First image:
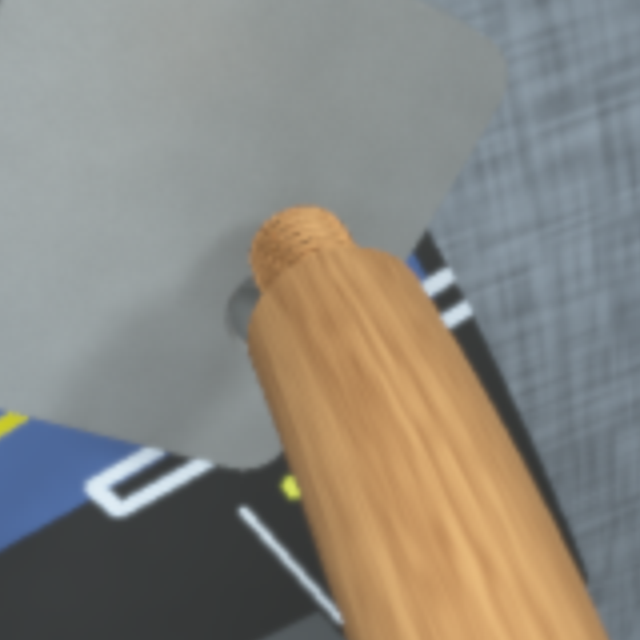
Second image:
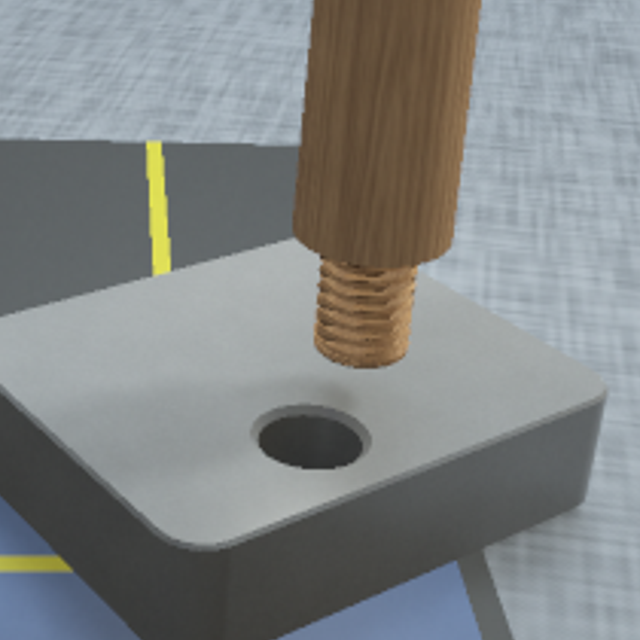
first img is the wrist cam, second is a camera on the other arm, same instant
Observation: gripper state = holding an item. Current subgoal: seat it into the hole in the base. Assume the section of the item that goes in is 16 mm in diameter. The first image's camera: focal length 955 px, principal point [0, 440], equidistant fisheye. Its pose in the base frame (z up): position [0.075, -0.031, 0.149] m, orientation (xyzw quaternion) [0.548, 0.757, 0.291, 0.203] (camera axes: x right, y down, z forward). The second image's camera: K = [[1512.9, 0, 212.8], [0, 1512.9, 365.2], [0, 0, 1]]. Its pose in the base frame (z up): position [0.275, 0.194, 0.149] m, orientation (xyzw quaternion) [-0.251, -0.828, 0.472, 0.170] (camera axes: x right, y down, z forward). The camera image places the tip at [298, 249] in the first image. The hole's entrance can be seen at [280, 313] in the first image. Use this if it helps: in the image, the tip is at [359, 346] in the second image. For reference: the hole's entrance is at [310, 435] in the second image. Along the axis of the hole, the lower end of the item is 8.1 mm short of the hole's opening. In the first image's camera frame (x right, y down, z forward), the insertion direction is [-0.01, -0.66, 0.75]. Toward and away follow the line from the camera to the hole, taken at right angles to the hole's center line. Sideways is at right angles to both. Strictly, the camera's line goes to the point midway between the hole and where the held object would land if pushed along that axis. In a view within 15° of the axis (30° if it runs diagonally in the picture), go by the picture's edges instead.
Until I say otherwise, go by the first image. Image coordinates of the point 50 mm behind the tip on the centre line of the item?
[411, 485]
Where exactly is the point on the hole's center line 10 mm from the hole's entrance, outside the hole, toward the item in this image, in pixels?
[295, 349]
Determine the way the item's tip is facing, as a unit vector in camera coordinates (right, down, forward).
[-0.01, -0.66, 0.75]
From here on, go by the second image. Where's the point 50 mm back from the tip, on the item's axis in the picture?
[391, 49]
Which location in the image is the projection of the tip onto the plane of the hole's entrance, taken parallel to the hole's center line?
[355, 389]
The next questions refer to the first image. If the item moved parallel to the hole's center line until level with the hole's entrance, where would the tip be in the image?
[285, 223]
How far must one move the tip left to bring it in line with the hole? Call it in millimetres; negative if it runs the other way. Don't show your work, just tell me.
6.9
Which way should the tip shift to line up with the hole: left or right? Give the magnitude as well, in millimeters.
Left, 6.9 mm
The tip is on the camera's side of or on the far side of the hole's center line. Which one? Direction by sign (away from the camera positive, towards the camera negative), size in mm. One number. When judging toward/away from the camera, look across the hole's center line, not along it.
-15.6
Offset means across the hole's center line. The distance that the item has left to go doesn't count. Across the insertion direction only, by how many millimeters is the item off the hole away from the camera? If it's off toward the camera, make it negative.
-15.6 mm
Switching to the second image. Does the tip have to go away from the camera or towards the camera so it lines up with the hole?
Towards
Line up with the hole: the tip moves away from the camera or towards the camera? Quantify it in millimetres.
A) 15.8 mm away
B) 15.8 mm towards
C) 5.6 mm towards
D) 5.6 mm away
B
